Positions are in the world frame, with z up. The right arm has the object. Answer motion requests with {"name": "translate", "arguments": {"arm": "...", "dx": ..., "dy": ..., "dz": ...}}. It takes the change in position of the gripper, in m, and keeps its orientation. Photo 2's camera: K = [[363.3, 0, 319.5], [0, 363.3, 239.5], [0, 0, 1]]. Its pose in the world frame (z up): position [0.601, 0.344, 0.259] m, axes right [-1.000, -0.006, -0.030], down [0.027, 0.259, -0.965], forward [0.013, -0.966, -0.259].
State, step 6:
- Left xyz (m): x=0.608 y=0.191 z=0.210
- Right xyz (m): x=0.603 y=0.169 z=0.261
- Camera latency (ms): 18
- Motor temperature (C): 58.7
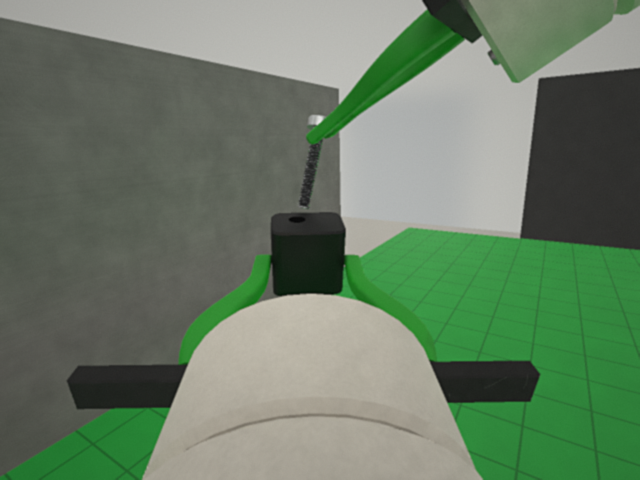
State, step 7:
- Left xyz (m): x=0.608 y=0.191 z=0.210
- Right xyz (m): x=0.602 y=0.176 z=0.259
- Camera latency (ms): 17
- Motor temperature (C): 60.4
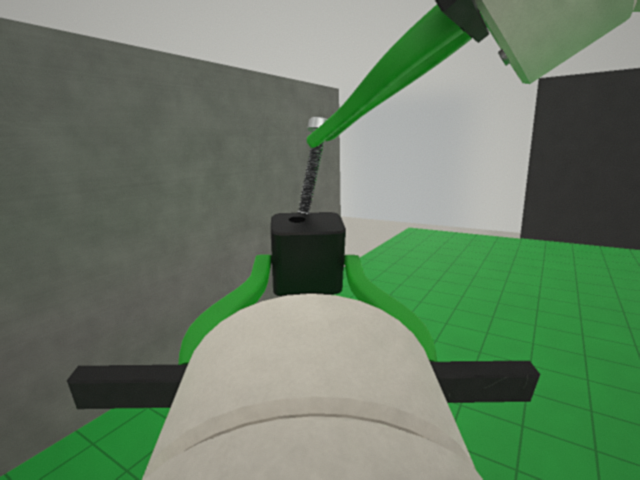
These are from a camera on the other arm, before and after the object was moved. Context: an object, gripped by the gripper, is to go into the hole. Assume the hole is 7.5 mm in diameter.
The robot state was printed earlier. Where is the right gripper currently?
x=0.602 y=0.176 z=0.259
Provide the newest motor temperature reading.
60.4 C
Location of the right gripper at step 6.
x=0.603 y=0.169 z=0.261
